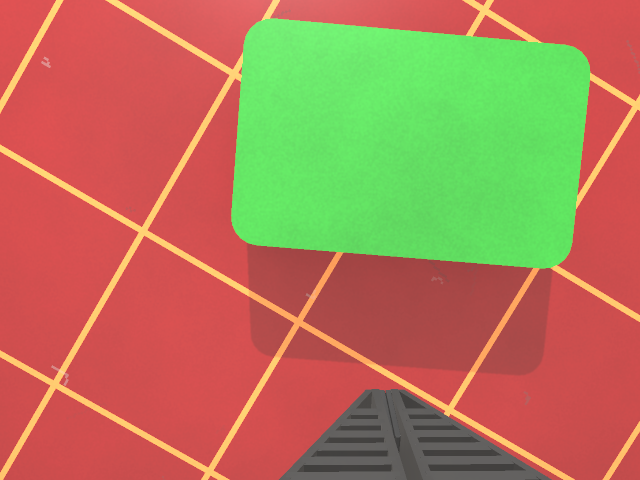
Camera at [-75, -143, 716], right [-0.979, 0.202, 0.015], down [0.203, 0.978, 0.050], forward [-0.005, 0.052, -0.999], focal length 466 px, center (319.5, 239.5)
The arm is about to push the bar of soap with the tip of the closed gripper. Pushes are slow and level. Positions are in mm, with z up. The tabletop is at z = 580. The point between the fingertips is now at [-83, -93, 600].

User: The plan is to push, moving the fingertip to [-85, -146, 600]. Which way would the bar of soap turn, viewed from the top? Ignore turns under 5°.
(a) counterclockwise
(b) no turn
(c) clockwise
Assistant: c

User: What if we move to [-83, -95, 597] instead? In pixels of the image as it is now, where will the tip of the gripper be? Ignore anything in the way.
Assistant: [379, 390]

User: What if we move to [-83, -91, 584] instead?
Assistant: [376, 389]

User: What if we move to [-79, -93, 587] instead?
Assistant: [361, 390]
